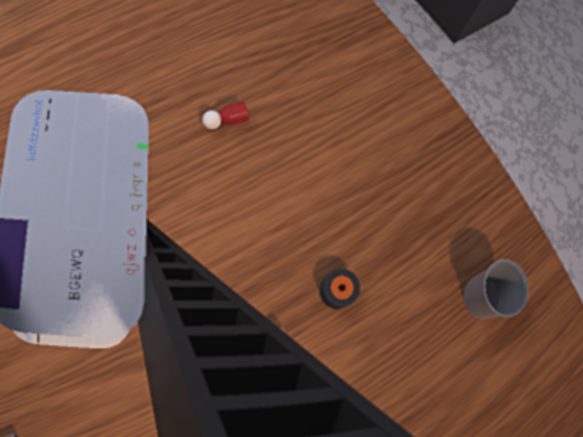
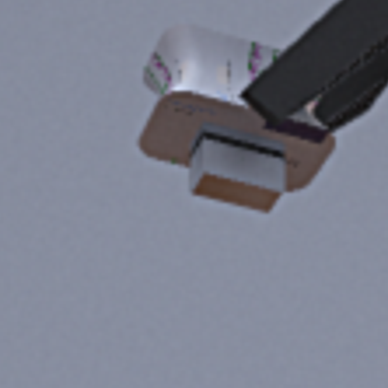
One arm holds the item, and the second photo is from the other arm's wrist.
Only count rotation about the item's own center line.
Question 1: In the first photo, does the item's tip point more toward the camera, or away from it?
Away
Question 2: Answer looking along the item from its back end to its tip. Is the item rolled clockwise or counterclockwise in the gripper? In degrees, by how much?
Clockwise, 2°
